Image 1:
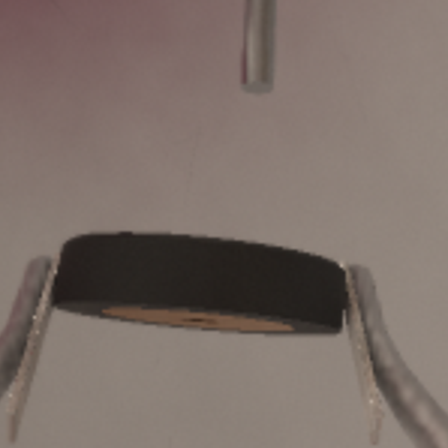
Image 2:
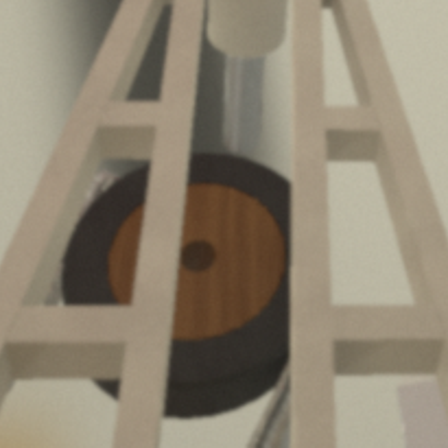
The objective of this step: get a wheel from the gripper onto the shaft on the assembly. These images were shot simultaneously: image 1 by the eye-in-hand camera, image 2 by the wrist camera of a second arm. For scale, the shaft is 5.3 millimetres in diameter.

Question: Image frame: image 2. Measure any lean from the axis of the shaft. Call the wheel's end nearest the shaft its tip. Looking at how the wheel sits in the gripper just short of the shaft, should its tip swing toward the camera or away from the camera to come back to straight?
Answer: Its tip should swing 7° away from the camera.

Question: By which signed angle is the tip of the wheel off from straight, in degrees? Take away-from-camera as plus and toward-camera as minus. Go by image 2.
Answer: -7°

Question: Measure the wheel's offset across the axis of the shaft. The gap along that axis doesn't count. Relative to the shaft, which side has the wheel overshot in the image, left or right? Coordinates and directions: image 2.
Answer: Left
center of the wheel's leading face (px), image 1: [207, 256]
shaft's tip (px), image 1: [257, 88]
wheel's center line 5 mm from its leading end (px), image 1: [202, 291]
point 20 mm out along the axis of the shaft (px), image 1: [253, 209]
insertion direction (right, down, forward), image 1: [-0.01, -0.90, 0.43]
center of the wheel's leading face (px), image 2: [198, 255]
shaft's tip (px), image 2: [241, 139]
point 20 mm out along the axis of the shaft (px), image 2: [236, 237]
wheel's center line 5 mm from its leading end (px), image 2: [198, 274]
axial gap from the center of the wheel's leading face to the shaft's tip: 28 mm
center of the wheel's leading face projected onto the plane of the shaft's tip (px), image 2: [201, 122]
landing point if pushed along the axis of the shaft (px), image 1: [216, 83]
